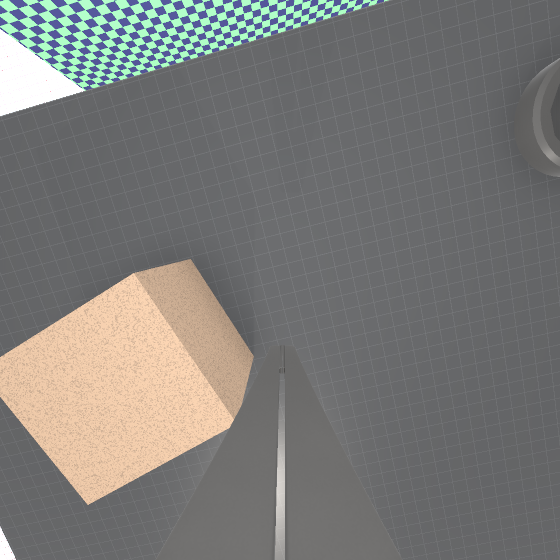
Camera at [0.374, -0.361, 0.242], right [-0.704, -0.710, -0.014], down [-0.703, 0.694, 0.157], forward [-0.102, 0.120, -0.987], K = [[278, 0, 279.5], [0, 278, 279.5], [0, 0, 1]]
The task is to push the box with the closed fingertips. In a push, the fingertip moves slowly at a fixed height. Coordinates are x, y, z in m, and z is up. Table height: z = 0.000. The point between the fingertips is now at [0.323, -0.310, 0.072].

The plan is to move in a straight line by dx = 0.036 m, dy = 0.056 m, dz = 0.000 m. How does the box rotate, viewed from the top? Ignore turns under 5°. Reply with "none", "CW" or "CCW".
none

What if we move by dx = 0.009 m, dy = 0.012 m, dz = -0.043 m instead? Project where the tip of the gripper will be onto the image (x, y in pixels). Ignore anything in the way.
[264, 329]

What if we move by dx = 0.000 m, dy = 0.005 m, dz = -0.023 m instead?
[277, 339]

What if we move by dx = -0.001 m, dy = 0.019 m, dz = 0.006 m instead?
[261, 372]

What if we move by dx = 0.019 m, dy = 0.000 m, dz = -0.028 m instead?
[264, 314]

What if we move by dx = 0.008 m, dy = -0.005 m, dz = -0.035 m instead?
[279, 318]

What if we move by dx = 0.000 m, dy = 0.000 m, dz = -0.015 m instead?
[282, 339]
